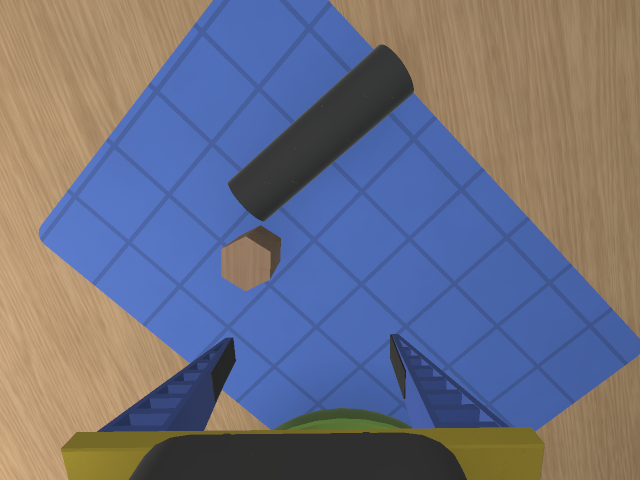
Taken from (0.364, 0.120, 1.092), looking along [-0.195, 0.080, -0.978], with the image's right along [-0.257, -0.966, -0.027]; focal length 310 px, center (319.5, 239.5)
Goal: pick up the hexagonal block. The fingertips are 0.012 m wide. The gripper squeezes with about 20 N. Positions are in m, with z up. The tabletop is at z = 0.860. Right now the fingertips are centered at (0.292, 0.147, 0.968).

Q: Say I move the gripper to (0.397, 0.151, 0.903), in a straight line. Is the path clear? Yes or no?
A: Yes

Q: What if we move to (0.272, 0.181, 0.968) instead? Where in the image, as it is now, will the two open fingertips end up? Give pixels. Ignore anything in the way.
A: (179, 404) and (326, 402)

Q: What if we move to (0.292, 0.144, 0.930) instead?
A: (259, 312) and (382, 309)

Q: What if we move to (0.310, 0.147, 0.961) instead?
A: (227, 307) and (378, 303)

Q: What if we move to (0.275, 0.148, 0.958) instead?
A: (249, 370) and (390, 368)

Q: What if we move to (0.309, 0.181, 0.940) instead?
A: (180, 307) and (309, 304)

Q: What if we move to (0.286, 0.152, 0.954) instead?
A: (237, 348) and (377, 345)

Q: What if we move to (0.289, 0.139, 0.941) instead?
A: (264, 325) and (395, 322)

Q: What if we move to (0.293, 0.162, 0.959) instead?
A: (209, 345) and (354, 342)
